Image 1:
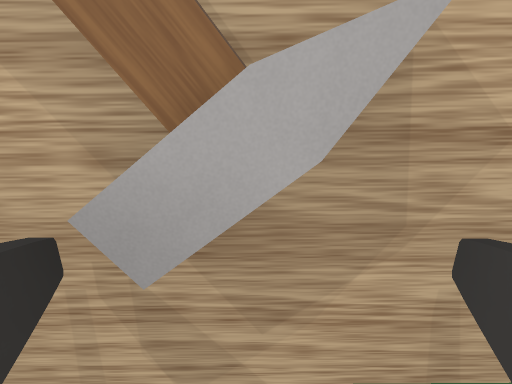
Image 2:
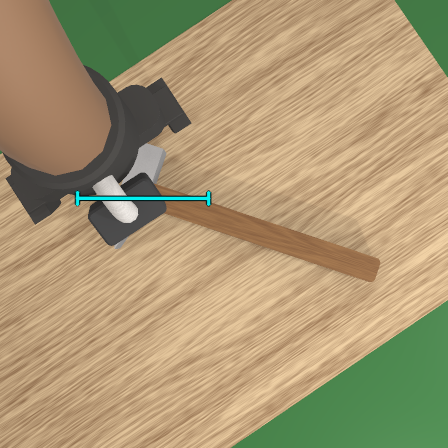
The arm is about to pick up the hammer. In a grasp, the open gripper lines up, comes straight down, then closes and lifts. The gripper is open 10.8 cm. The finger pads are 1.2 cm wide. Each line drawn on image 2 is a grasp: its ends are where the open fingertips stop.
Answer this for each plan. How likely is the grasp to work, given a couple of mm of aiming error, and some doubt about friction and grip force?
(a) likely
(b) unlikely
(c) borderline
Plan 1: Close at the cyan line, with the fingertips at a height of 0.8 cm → b
